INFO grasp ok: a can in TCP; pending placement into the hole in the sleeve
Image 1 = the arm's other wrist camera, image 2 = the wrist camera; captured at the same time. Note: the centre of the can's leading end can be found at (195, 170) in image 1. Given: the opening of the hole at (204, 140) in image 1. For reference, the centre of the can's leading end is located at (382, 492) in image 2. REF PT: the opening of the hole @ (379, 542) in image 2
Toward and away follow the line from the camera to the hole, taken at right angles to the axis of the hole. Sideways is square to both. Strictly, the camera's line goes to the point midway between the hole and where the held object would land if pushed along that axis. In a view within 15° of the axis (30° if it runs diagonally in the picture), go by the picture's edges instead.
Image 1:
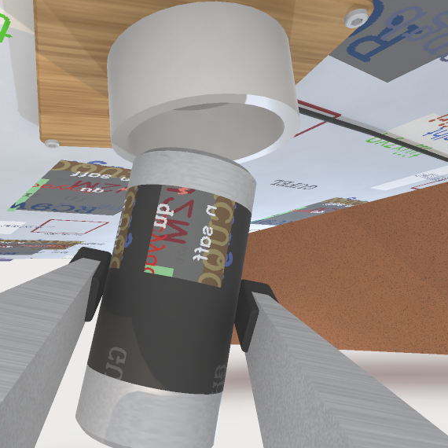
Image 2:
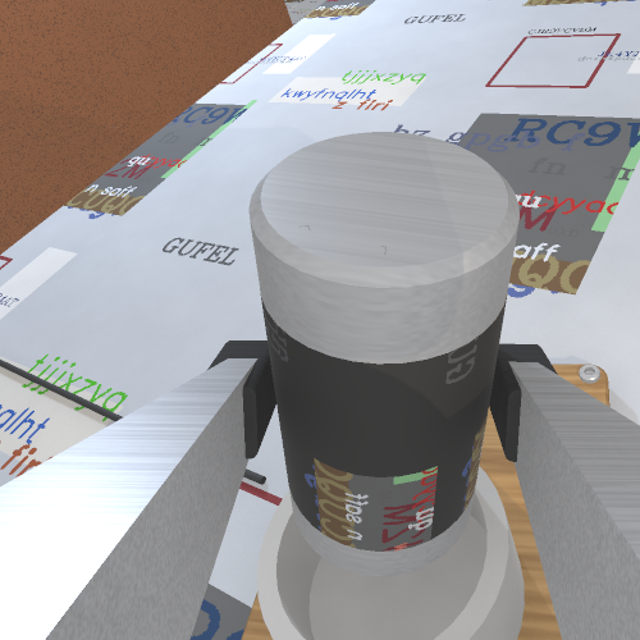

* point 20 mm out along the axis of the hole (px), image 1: (210, 198)
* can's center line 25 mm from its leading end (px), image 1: (181, 240)
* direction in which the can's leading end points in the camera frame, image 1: [0.19, -0.96, 0.20]
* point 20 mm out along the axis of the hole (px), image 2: (354, 498)
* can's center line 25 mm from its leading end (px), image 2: (383, 427)
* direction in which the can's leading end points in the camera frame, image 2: [-0.02, 0.77, 0.63]
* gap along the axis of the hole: 7.7 mm
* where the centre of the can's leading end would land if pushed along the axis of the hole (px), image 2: (390, 509)
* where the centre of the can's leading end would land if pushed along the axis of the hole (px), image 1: (193, 149)

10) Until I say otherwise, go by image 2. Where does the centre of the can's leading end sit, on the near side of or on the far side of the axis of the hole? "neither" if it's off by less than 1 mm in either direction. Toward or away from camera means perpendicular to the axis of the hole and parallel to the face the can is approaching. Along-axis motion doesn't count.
far side

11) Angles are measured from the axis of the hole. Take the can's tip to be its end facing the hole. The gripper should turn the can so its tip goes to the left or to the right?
So the tip goes to the right.

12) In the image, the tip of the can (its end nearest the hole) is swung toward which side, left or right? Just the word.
left

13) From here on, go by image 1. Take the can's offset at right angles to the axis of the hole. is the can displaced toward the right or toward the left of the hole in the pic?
toward the left
